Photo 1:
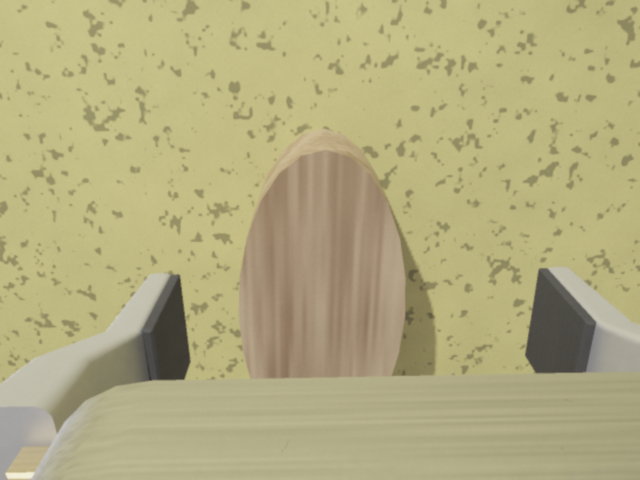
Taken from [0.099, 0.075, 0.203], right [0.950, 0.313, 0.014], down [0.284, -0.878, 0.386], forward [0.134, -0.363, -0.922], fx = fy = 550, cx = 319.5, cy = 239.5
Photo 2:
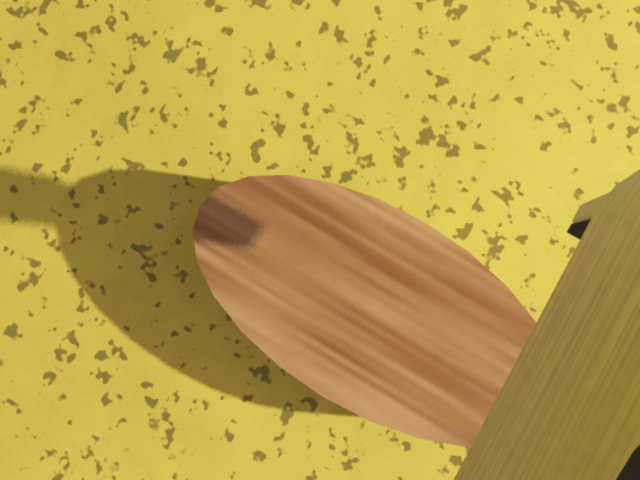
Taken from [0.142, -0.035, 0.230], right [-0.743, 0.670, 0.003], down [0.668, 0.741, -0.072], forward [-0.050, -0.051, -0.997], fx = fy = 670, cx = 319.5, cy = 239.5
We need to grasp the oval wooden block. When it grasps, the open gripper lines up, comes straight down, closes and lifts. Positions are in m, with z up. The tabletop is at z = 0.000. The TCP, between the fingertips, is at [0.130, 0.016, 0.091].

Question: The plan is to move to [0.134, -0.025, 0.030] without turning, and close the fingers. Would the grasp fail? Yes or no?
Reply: No

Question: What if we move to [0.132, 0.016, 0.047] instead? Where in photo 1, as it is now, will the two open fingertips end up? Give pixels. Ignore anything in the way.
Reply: [222, 247] and [485, 243]

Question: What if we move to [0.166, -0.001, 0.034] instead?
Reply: [312, 300] and [542, 296]

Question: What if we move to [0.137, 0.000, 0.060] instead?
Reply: [218, 312] and [489, 308]

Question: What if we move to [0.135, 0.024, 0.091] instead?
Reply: [215, 295] and [565, 289]

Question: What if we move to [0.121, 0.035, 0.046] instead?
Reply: [201, 176] and [476, 172]

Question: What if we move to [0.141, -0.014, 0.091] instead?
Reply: [200, 424] and [515, 418]

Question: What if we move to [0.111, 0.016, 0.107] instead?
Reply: [74, 336] and [474, 329]
